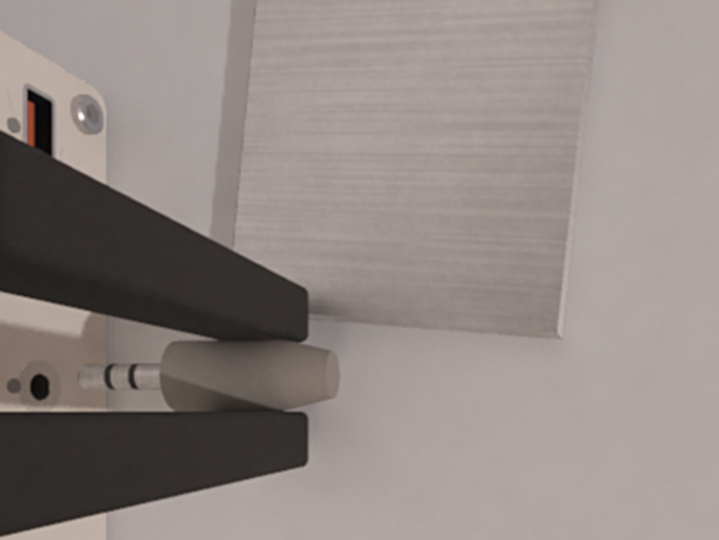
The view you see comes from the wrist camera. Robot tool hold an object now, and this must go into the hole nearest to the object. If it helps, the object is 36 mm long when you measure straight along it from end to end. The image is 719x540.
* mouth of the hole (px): [40, 387]
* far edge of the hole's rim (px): [50, 386]
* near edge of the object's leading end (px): [77, 377]
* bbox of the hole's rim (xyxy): [29, 373, 50, 400]
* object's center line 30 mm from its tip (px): [291, 375]
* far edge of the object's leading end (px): [89, 377]
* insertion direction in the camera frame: [-0.96, 0.00, 0.27]
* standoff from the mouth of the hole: 7.4 mm
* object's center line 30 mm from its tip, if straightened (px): [282, 373]
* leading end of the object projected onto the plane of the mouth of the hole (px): [39, 377]

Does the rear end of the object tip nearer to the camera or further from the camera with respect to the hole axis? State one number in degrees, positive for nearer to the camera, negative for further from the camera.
-6

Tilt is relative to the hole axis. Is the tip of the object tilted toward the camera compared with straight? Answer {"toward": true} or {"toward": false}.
{"toward": true}

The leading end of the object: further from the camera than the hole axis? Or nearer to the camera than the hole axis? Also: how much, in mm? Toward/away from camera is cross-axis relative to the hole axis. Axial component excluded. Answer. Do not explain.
0.0 mm

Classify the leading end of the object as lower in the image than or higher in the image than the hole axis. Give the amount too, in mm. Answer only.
higher, 1.3 mm
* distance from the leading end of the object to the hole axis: 1.3 mm
